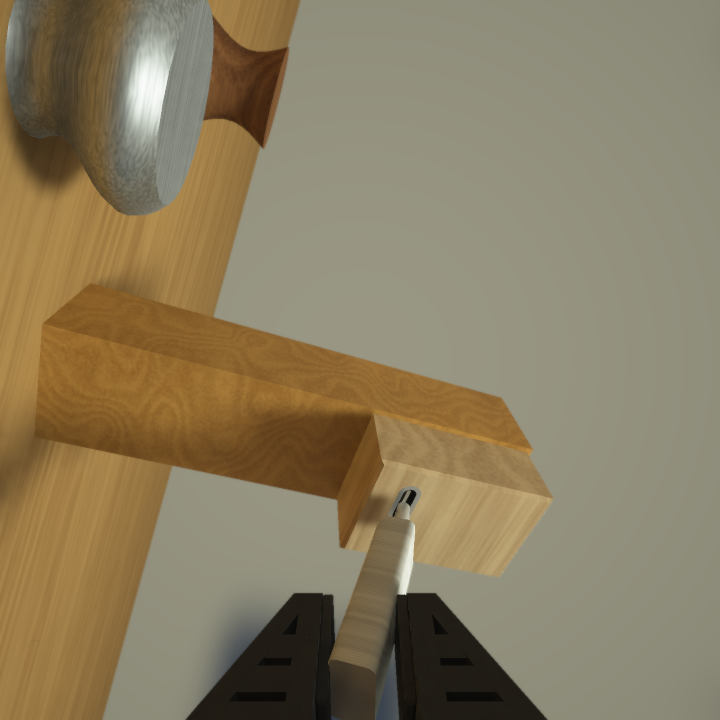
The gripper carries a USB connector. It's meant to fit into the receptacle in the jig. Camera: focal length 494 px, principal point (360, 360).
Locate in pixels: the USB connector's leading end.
(403, 518)
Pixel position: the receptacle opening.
(404, 504)
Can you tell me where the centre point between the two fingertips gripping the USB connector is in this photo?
(364, 617)
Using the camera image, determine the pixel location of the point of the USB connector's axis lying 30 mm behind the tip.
(365, 644)
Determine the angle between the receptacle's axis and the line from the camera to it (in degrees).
46°
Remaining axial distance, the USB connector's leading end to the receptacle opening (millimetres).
2.0 mm
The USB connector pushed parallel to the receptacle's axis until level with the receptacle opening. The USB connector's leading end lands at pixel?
(401, 510)
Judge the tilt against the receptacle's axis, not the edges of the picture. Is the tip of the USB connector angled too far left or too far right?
Too far right
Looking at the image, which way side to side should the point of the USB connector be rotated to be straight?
Left
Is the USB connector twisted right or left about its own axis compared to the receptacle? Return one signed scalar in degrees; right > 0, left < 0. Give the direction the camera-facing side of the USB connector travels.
-20
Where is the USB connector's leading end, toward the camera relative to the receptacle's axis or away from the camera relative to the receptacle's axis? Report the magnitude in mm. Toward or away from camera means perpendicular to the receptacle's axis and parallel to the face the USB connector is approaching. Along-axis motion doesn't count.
away, 1.6 mm
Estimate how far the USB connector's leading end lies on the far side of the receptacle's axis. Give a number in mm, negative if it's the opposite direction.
1.6
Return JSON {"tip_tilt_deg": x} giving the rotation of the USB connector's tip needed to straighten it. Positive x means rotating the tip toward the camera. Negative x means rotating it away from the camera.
{"tip_tilt_deg": 11}
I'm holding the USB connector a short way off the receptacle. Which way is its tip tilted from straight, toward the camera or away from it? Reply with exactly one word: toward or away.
away
